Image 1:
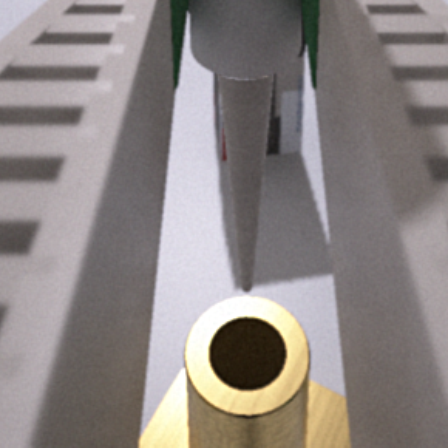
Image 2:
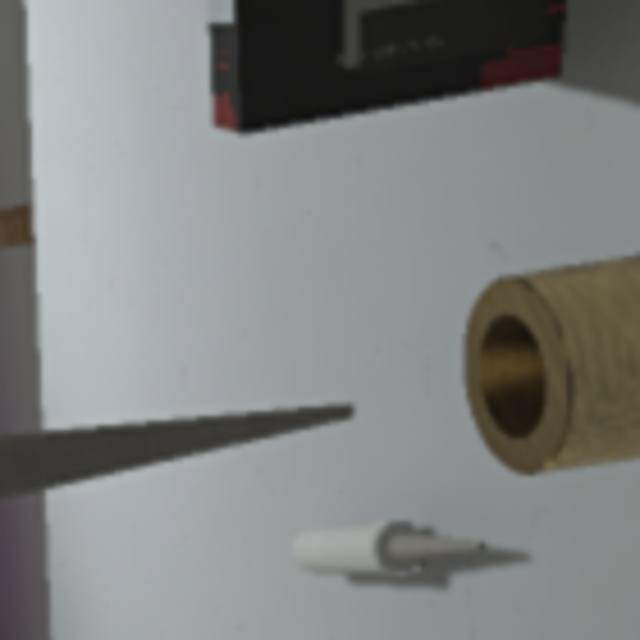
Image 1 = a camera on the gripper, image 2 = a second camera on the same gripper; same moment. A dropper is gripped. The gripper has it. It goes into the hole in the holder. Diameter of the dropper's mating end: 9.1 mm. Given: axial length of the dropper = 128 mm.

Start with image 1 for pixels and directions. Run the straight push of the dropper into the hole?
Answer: Yes. It's lined up and straight, so guide it straight in.
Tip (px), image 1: (246, 288)
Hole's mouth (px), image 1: (247, 351)
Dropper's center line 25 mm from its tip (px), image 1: (246, 177)
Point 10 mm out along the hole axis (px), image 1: (247, 313)
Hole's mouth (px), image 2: (511, 377)
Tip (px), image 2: (351, 410)
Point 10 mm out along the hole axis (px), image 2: (422, 390)
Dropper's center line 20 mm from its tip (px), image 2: (178, 438)
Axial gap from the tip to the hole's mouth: 0.0187 m
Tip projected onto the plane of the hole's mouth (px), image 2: (519, 385)
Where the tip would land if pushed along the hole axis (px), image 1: (246, 361)
